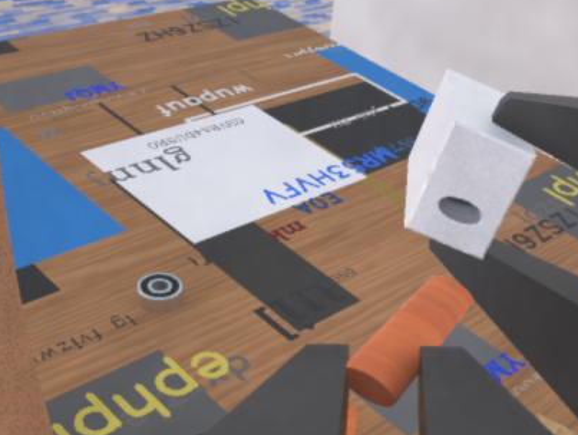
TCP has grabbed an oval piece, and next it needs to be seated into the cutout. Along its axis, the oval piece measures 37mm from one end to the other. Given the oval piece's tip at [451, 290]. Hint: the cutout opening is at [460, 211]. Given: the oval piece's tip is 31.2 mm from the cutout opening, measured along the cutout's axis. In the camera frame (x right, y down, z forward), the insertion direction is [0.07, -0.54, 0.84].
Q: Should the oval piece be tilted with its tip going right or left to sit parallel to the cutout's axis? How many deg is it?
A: left, 17.0°
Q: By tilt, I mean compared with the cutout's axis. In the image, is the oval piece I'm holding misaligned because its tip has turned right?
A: Yes
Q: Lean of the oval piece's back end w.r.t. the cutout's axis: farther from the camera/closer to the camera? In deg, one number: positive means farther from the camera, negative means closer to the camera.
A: -7.8
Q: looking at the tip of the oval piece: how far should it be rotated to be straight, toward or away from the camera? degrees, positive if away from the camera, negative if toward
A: -7.8°
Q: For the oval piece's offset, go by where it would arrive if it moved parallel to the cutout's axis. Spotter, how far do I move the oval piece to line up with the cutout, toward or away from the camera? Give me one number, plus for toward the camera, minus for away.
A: +1.8 mm
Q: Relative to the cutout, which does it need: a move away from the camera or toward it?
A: toward
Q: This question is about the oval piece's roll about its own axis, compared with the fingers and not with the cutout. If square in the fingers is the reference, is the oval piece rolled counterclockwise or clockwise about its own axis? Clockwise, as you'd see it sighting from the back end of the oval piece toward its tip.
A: clockwise
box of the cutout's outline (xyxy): [437, 197, 482, 225]
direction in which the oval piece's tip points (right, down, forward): [0.37, -0.43, 0.82]
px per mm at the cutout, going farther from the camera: 5.0
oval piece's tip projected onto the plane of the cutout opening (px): [447, 221]
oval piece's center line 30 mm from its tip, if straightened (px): [458, 390]
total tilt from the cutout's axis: 18.7°
